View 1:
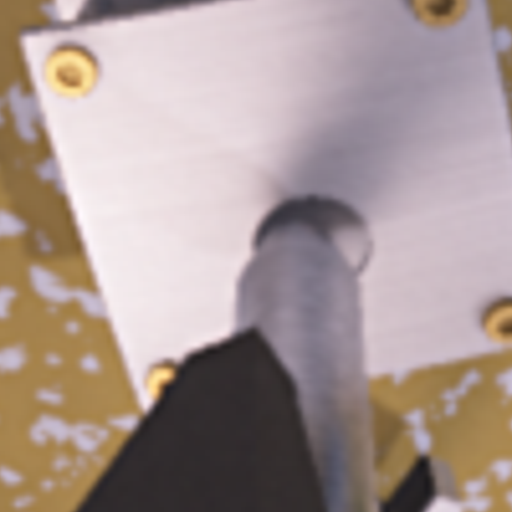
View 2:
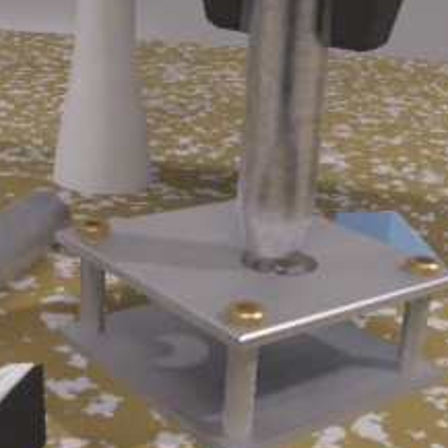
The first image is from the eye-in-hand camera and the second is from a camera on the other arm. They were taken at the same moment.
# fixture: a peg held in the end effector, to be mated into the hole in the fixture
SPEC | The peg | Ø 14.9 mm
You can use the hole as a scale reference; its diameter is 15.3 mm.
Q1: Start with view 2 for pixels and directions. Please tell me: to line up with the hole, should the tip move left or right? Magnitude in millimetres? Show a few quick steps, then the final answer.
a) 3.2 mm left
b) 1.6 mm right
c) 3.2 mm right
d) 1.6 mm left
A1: Tip at [271, 249], hole at [279, 261]
Gap along the axis ≈ 2.6 mm
Pushed straight in, it lands at [270, 261]
Its miss has a component of 8.3 px left
Scale that way ≈ 5.13 px/mm
Offset = 8.3 / 5.13 = 1.6 mm
=> b
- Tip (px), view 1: [298, 255]
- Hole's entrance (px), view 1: [312, 246]
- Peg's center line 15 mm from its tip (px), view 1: [297, 319]
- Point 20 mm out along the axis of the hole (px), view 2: [288, 161]
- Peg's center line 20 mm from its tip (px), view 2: [280, 148]
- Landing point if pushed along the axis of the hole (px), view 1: [298, 244]
